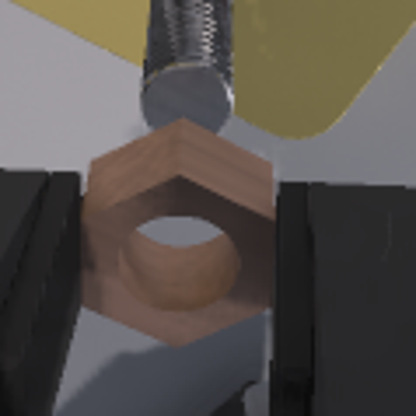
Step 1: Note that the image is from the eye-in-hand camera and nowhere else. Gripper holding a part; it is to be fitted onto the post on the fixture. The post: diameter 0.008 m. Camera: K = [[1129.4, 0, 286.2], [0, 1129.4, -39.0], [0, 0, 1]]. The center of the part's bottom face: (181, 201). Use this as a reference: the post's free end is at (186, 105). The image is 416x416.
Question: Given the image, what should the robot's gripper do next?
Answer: It's lined up and straight, so guide it straight on.
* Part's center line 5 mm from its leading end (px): (178, 247)
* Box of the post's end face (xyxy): [140, 66, 232, 144]
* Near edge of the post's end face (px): (188, 65)
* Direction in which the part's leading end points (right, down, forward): [-0.05, -0.44, 0.90]
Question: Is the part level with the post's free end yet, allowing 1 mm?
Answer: No
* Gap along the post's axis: 12.6 mm
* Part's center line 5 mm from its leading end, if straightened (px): (179, 247)
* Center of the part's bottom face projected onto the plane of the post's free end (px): (186, 105)
